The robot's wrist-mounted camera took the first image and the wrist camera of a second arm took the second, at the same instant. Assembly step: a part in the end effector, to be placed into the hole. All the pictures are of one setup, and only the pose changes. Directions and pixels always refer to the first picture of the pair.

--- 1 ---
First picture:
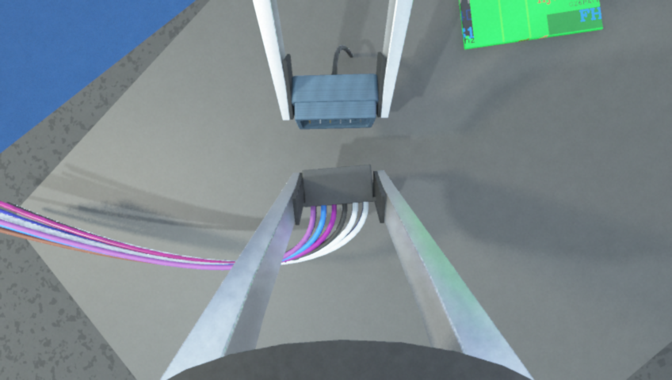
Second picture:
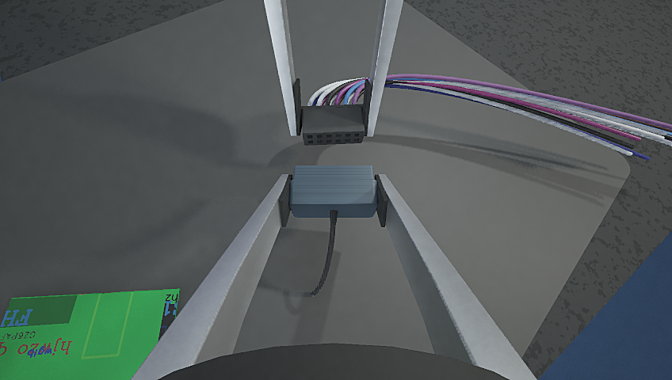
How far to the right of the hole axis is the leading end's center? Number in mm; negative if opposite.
-0.1

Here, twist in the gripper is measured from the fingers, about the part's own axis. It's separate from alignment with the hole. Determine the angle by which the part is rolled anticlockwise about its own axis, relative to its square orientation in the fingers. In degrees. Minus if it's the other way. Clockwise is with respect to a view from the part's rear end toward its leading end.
0

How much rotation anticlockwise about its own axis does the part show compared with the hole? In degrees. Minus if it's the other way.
+1

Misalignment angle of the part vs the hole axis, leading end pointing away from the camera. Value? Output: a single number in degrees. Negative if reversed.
+1
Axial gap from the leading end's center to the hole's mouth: 26.3 mm

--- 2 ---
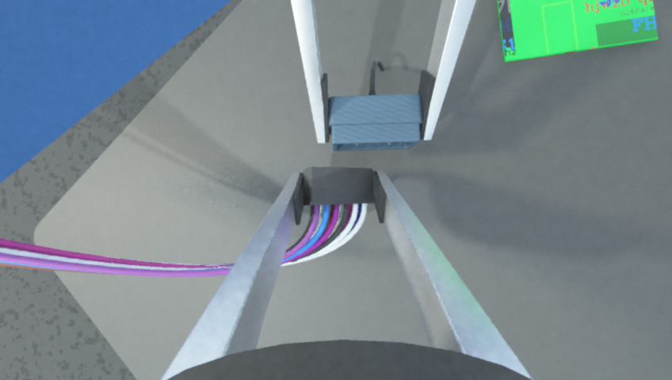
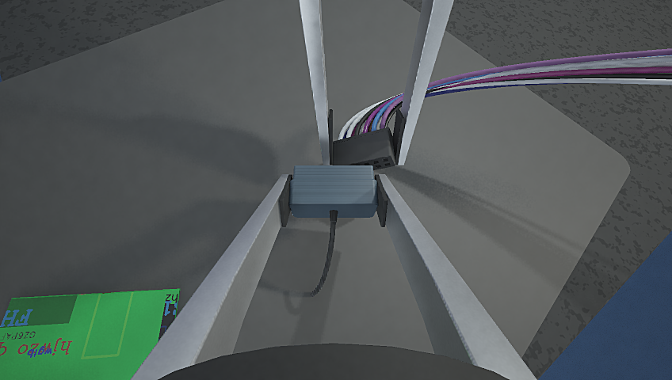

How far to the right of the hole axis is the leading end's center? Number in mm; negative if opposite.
-20.3

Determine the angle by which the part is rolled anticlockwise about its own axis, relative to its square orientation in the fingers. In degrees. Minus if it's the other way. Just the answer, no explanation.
-24

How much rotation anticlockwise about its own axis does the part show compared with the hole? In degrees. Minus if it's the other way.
-24

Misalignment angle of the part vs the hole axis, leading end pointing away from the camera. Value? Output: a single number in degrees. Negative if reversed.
0
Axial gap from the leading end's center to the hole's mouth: 10.4 mm

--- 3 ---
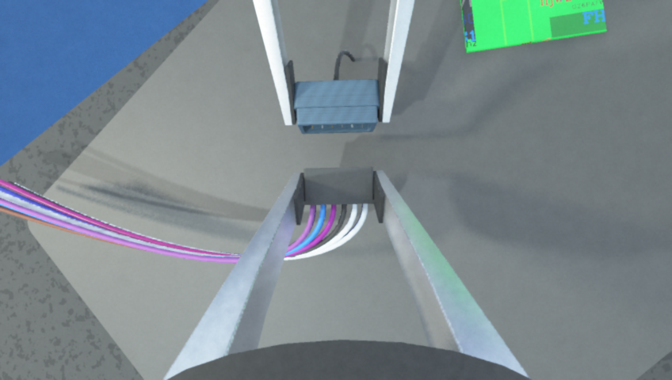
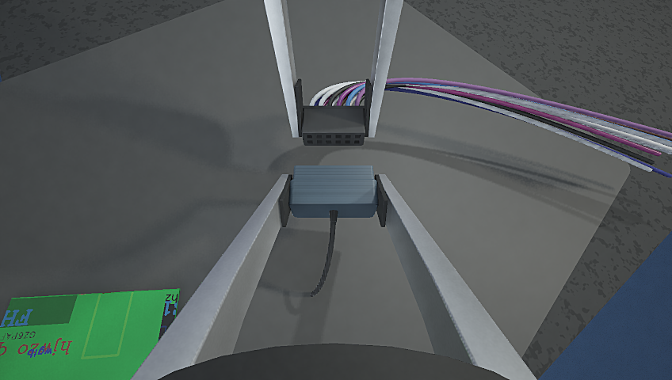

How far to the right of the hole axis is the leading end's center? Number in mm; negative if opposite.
0.0

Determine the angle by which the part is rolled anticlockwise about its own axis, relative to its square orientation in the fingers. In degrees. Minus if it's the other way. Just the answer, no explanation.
0

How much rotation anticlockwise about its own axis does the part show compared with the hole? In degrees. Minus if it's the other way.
0

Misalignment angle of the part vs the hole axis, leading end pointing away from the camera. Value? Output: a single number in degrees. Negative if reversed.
0
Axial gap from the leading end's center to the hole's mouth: 24.1 mm

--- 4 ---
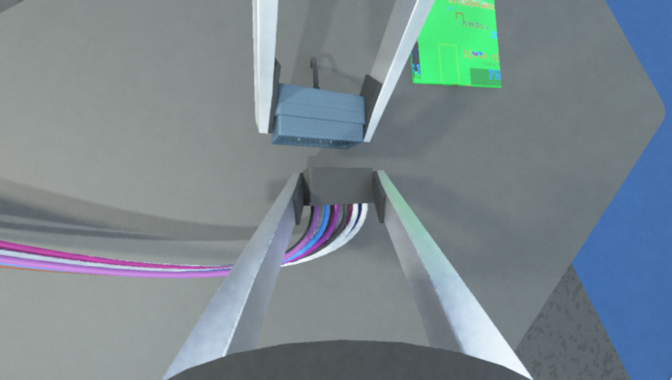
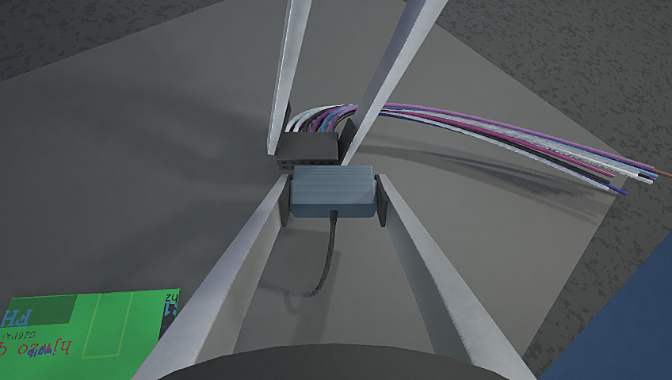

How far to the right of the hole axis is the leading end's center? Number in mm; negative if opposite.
+11.1

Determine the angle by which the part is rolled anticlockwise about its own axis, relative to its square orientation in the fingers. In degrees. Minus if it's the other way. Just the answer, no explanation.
-23

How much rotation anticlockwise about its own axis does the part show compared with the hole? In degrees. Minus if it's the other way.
+2

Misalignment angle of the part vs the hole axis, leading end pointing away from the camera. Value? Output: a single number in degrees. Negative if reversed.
-1
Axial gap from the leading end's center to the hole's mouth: 11.8 mm

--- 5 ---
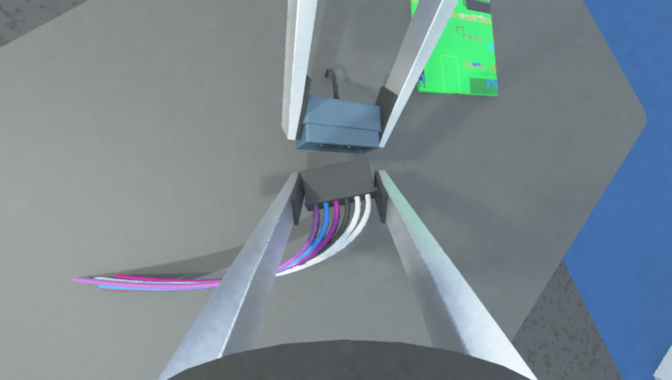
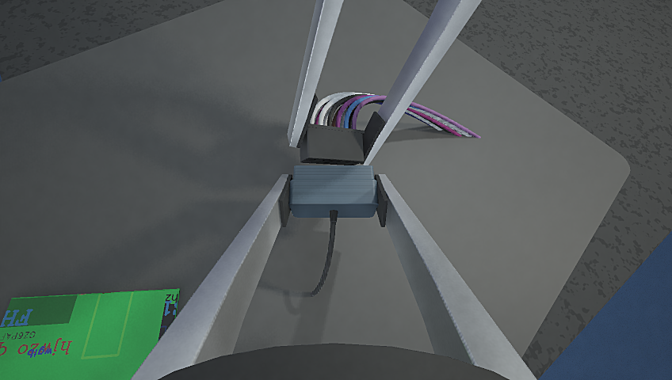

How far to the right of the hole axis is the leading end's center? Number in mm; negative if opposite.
-2.2

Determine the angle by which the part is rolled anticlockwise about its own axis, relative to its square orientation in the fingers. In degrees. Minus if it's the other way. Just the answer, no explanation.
+1

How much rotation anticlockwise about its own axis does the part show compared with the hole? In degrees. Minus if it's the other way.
+26

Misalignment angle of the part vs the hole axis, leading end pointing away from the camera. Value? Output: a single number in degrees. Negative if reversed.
+15
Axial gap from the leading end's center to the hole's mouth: 11.1 mm

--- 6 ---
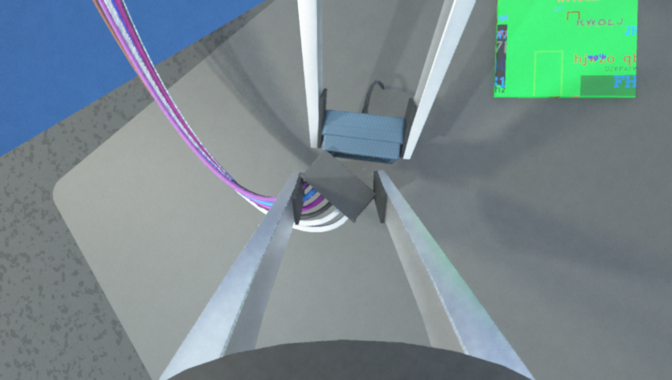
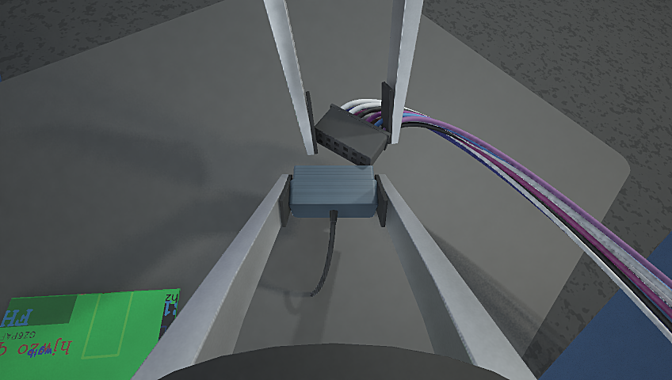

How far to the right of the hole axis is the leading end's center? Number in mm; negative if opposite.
-4.1

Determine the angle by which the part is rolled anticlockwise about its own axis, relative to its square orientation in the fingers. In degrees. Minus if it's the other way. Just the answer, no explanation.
+1

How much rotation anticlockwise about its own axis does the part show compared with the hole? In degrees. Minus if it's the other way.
-1
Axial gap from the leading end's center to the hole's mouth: 11.0 mm
